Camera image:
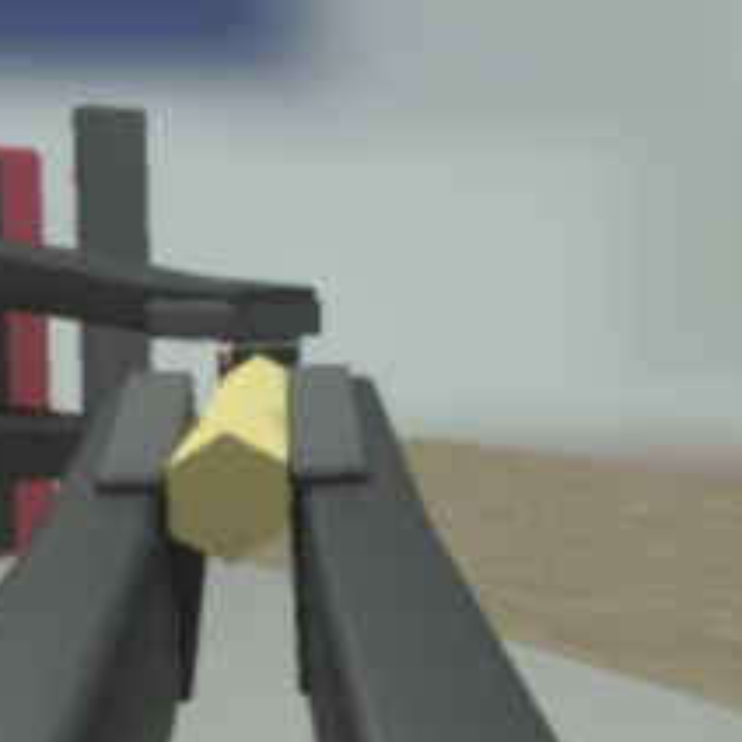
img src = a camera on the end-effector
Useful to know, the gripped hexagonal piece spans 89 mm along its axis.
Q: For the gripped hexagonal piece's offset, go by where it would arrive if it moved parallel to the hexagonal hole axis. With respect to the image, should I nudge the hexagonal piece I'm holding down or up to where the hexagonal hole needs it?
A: down

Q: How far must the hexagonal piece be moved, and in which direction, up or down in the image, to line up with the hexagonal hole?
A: 1 mm down
